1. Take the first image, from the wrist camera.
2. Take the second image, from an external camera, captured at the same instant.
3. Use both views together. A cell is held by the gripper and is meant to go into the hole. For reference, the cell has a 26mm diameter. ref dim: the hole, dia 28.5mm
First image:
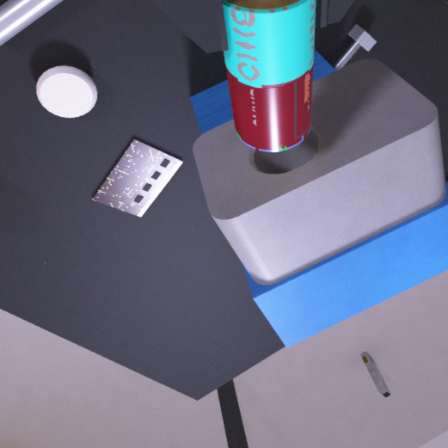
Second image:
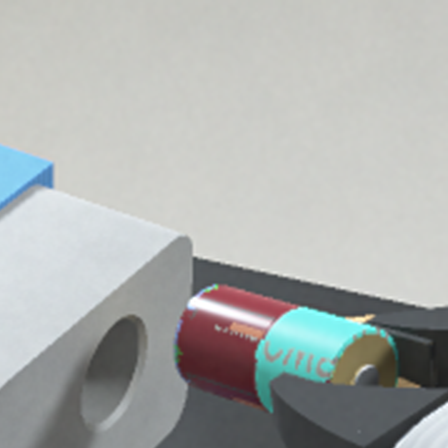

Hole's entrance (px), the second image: (114, 373)
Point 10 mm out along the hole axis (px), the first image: (276, 128)
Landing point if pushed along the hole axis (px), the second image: (120, 304)
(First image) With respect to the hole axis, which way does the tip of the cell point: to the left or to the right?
Left
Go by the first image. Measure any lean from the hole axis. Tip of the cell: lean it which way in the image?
Right
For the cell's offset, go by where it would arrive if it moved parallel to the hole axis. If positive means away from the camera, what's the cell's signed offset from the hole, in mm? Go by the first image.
-19.7 mm
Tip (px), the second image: (210, 337)
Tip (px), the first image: (272, 124)
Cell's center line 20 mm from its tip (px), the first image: (270, 77)
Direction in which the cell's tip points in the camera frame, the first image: [0.04, 0.65, 0.76]
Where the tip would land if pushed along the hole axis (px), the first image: (294, 176)
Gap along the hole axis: 26.2 mm
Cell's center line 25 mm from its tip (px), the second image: (284, 359)
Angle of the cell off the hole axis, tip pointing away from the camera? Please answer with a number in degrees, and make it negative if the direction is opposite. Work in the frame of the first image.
12
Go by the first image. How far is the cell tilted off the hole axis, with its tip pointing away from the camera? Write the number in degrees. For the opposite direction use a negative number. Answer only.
12
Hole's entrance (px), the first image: (284, 146)
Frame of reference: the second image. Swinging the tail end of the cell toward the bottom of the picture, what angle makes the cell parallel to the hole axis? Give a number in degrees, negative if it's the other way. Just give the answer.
2
